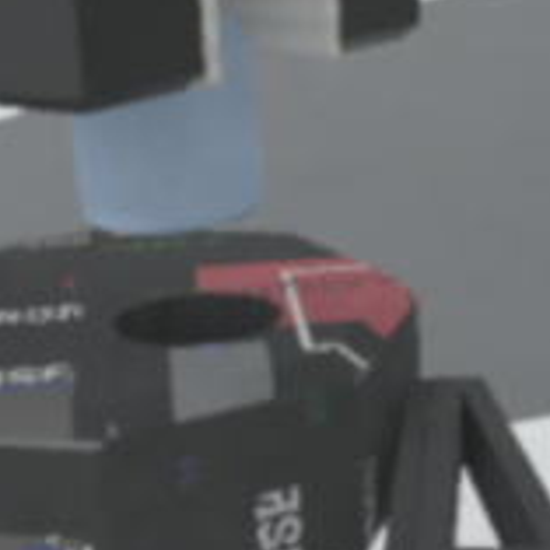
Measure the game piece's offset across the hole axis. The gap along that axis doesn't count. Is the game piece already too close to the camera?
Yes
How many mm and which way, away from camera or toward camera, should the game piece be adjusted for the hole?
6.7 mm away from the camera.
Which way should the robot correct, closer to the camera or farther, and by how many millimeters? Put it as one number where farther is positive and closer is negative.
+6.7 mm
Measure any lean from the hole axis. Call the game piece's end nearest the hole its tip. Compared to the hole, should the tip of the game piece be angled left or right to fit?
Left.
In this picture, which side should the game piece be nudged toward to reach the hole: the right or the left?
It should be nudged toward the right.
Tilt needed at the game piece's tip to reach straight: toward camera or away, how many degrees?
Toward, 3°
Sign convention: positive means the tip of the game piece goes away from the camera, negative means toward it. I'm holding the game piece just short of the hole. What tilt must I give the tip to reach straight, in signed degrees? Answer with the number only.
-3
